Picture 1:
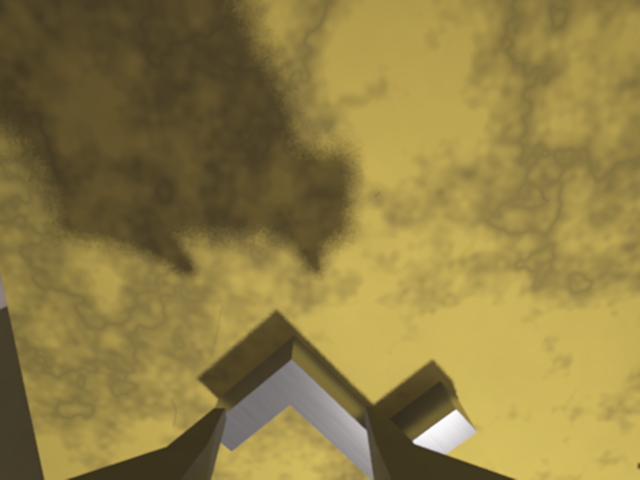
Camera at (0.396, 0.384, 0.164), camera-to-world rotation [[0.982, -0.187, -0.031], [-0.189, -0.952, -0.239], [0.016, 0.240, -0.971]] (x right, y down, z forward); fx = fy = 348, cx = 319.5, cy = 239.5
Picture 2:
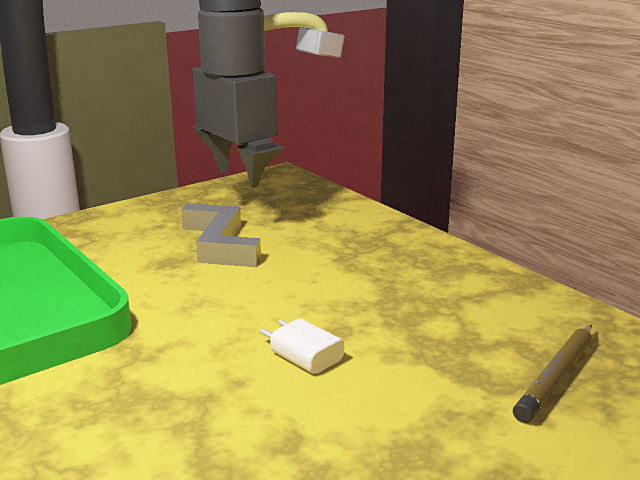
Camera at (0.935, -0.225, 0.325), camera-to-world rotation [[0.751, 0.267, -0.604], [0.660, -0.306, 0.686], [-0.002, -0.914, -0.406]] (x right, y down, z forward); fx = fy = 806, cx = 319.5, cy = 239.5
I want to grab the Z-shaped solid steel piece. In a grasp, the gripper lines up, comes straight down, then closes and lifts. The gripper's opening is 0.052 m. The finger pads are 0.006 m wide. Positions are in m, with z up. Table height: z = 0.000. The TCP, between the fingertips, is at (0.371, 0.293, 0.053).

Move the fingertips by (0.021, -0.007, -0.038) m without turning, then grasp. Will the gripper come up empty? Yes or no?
Yes
